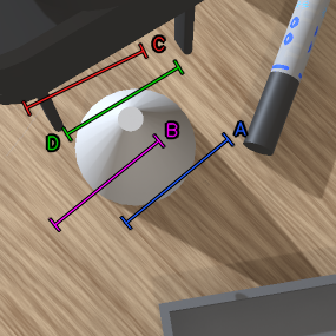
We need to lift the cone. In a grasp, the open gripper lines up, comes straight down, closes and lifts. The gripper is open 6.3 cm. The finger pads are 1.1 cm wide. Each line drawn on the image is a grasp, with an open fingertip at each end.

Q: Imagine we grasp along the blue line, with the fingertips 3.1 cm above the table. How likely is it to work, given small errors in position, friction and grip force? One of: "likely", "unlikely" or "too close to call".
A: unlikely
